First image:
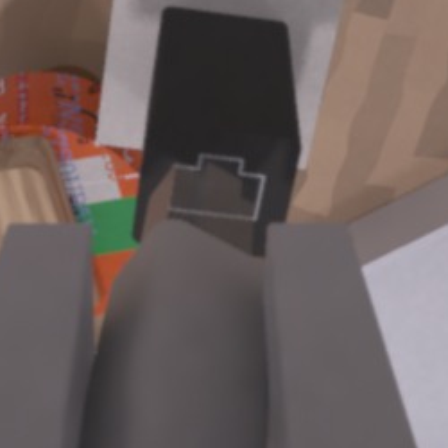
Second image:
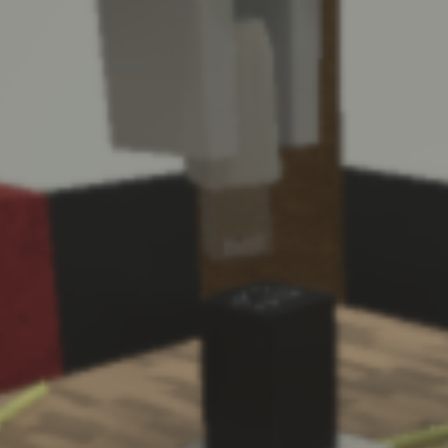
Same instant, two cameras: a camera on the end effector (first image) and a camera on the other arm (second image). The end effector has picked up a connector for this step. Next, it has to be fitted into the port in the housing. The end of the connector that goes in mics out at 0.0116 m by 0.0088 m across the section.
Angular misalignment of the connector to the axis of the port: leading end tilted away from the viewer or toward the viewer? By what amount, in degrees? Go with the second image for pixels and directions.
3.0° away
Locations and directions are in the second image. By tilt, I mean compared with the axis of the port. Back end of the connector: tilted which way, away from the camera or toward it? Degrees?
Toward the camera, 3.0°
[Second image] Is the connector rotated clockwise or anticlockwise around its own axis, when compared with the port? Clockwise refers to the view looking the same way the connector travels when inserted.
clockwise
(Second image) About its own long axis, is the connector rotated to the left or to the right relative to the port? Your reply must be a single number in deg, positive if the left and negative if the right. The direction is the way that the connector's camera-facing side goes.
23.4
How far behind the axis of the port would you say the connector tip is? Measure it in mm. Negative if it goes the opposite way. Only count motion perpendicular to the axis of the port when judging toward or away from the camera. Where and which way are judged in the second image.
1.7
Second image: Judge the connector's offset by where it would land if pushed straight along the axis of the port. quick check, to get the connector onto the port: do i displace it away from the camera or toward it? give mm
toward the camera, 1.7 mm
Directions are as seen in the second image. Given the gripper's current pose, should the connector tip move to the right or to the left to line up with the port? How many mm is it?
5.3 mm right
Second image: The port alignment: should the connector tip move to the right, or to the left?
right
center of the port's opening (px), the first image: x=215, y=192
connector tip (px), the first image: x=202, y=199
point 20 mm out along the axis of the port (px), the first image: x=213, y=293
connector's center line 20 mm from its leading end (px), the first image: x=187, y=310
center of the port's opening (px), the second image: x=267, y=297
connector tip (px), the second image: x=238, y=253
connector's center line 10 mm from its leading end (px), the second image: x=234, y=204
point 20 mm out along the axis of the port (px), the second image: x=263, y=198
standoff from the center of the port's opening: 8.6 mm
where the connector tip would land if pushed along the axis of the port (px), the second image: x=240, y=295
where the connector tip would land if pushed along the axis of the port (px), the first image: x=203, y=160
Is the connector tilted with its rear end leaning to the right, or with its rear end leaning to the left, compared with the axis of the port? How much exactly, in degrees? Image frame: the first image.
3.5° left
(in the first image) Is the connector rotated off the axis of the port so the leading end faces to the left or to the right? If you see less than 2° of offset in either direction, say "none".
right
